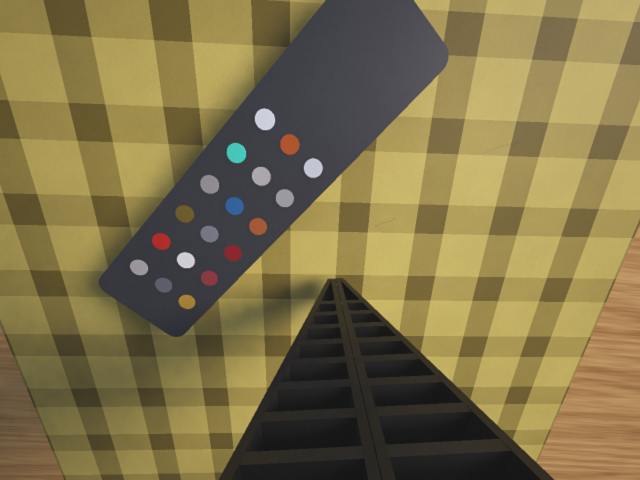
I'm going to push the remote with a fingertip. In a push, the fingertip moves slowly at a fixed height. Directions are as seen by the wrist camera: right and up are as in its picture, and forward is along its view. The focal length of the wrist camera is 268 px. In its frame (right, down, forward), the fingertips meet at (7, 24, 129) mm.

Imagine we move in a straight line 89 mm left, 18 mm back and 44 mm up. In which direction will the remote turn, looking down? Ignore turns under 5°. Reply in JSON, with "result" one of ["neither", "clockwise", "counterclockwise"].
{"result": "clockwise"}
